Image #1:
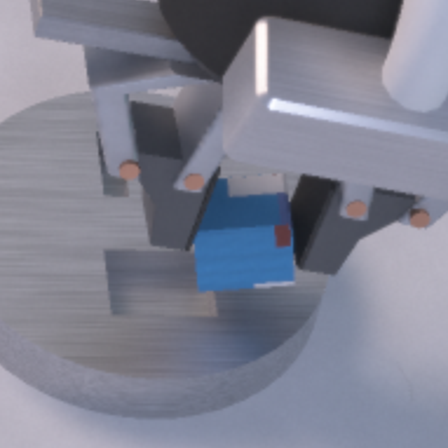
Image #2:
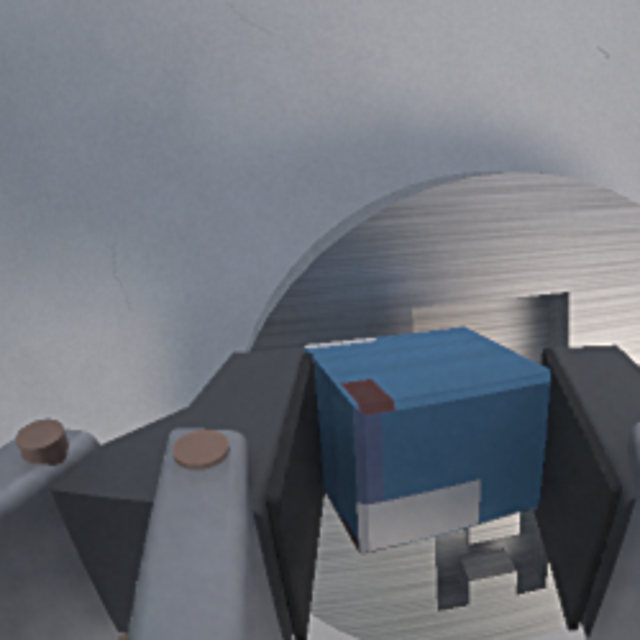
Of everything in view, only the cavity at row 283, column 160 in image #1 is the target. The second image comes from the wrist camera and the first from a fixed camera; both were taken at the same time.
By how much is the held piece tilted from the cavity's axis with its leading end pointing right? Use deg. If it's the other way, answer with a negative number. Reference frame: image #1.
12
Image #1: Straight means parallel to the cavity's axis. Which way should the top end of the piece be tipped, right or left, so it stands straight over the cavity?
It should be tipped right.
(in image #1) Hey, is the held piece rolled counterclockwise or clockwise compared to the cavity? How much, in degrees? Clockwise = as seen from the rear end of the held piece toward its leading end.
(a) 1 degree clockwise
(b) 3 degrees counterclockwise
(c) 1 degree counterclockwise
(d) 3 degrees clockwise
d
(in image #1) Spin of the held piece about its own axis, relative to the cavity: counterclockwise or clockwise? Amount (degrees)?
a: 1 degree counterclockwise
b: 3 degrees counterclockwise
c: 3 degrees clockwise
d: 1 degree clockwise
c
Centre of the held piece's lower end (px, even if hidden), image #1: (243, 262)
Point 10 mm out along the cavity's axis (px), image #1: (166, 256)
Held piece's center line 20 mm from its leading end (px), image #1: (240, 207)
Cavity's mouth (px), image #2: (495, 363)
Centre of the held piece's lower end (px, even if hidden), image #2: (387, 395)
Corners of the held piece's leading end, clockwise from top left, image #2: (309, 349), (456, 331), (454, 434), (316, 459)
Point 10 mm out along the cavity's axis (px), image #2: (518, 386)
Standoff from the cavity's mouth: 9 mm
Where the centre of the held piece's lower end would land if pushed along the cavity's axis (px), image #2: (377, 372)
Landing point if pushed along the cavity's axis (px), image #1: (236, 287)
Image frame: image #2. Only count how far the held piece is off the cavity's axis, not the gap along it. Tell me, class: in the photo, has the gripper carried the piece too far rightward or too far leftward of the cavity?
It has carried it too far leftward.
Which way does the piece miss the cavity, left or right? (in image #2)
left
